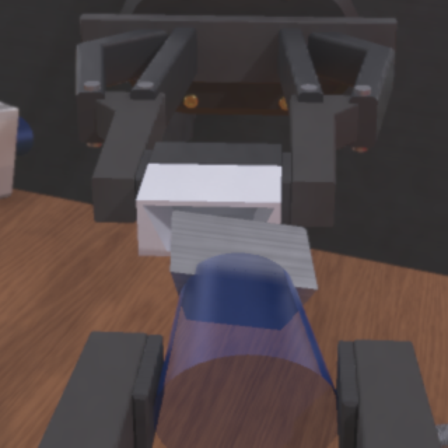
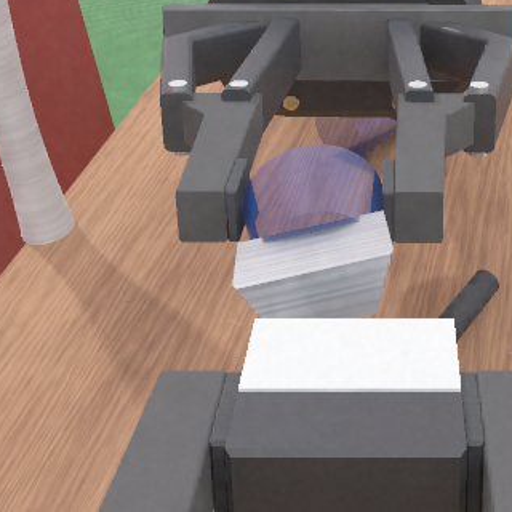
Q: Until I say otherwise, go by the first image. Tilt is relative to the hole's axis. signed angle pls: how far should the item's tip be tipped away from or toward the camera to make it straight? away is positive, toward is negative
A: +4.9°
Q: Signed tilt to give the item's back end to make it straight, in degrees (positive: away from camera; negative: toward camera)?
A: -4.9°
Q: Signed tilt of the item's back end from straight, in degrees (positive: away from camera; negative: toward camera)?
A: +4.9°
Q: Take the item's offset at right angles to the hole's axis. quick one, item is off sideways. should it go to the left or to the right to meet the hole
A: to the left
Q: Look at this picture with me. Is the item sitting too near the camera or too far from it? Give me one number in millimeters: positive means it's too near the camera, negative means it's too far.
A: +4.7 mm
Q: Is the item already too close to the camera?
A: Yes
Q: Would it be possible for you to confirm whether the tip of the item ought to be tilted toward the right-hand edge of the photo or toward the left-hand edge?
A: It ought to be tilted toward the right-hand edge.
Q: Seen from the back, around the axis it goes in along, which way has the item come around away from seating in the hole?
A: Clockwise
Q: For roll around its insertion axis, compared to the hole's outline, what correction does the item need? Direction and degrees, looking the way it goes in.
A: Counterclockwise 11.0°
